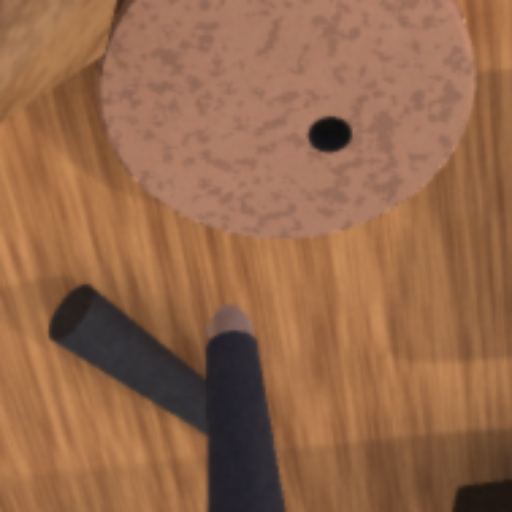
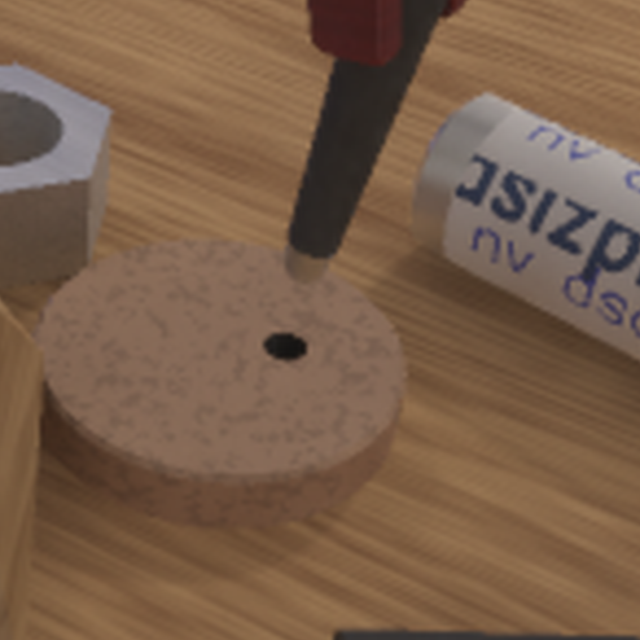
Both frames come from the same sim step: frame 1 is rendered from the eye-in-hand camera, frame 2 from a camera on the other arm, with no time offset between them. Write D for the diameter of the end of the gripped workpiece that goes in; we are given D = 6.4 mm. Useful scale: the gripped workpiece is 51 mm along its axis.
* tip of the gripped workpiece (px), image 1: x=228, y=313
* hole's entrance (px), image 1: x=330, y=134
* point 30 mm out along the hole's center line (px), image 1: x=345, y=263
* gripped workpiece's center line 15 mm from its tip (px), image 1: x=236, y=402
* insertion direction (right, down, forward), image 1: [-0.04, -0.53, 0.85]
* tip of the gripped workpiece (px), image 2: x=301, y=274
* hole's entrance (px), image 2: x=285, y=346
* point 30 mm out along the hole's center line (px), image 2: x=309, y=189
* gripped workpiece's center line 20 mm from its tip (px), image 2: x=342, y=156
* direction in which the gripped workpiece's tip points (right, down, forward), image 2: [-0.26, 0.72, 0.64]
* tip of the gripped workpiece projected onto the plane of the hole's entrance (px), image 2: x=277, y=428
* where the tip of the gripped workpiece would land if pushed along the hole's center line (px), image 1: x=228, y=187
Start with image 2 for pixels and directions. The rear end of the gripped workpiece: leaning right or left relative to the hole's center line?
right
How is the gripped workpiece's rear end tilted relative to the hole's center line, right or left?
right
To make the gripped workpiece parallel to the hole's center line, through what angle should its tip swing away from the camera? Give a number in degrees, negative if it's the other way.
-0.6
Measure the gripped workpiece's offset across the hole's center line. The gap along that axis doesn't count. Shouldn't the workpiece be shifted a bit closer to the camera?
No
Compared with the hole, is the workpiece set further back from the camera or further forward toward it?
Further forward
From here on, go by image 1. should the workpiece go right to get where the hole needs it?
yes
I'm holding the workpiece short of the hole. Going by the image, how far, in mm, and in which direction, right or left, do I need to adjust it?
16.9 mm, right
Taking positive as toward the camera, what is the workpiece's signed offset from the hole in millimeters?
-9.3 mm
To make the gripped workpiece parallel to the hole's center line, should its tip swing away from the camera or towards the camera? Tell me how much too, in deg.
7.9 degrees away
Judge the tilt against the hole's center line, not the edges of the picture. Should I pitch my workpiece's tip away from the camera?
Yes.
